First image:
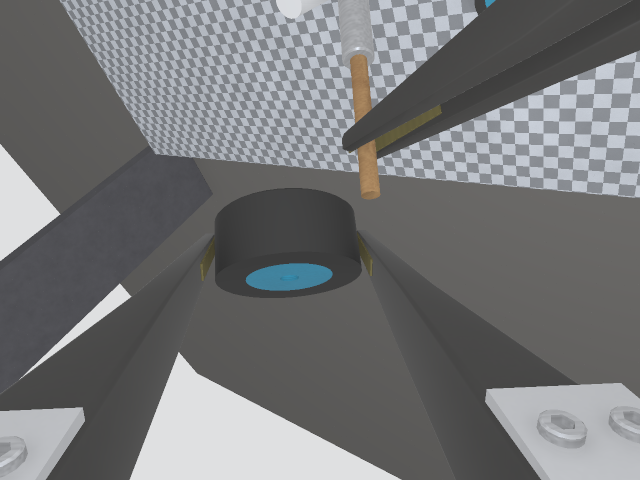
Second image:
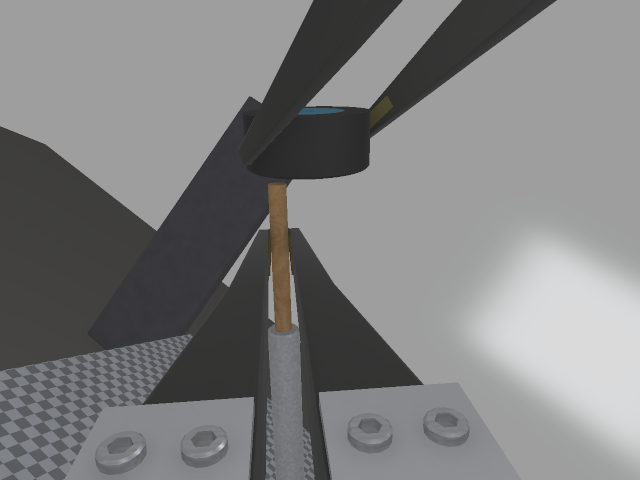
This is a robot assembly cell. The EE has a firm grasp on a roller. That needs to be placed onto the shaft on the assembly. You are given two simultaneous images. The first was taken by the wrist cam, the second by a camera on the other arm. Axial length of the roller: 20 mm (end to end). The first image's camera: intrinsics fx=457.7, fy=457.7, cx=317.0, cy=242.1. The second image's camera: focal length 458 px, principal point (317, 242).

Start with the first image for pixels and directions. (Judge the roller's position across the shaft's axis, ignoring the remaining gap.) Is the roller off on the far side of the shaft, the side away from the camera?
Yes

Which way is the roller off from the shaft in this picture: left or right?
left

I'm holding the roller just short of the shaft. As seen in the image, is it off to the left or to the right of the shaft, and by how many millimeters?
To the left, 27 mm

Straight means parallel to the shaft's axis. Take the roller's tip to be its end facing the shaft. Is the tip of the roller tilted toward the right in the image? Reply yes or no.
no

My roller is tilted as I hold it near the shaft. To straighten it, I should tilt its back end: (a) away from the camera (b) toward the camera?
a

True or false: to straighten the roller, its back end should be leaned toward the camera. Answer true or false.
false
